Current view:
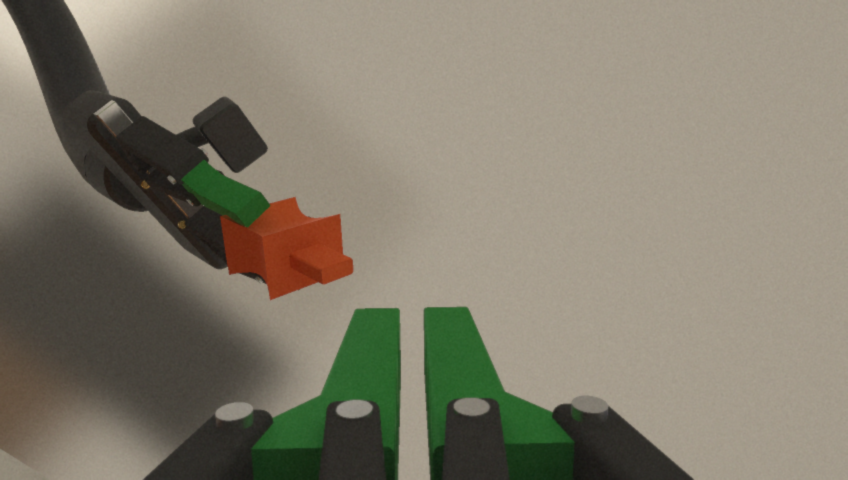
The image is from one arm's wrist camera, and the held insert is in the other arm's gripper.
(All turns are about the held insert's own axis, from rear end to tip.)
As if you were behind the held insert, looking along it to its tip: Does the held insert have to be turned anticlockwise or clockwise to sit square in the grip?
clockwise
